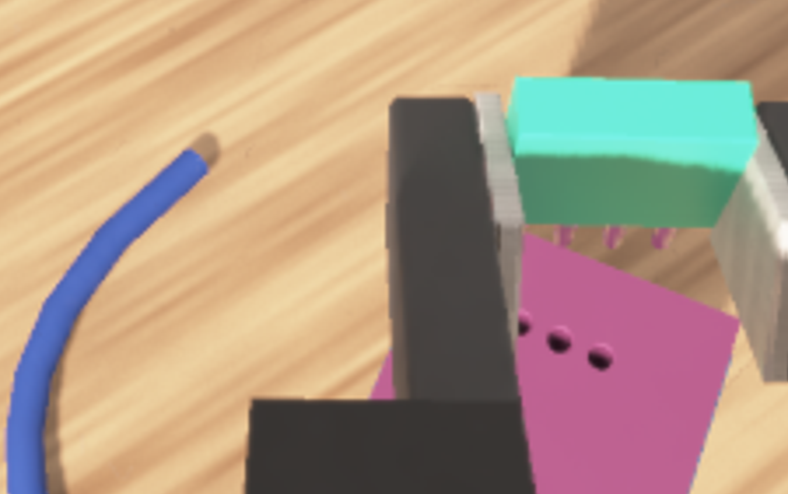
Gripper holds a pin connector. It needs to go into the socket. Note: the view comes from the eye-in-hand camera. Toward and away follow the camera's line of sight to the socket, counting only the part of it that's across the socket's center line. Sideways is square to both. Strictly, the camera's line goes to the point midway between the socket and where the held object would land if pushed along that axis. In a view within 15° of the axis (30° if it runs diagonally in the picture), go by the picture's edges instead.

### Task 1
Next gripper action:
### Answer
Roll the pin connector 23° clockwise, as seen from its back end. Move the pin connector 1.8 mm to the left and 1.3 mm further from the camera. Then guide it straight in.
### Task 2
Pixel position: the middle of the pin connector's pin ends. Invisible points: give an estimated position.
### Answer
(586,238)
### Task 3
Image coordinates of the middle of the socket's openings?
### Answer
(539,331)
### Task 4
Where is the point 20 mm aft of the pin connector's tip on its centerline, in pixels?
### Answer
(618,156)
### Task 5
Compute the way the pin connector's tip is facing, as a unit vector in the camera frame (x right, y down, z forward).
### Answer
[-0.04, 0.56, 0.83]
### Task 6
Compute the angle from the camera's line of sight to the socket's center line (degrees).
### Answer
22
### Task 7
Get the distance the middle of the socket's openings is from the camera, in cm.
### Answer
22.0 cm
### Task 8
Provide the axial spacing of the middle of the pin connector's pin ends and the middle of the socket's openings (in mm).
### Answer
31.0
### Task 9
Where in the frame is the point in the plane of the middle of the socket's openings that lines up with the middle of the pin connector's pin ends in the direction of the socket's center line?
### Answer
(550,346)
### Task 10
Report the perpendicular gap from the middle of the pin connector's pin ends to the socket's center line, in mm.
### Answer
2.2
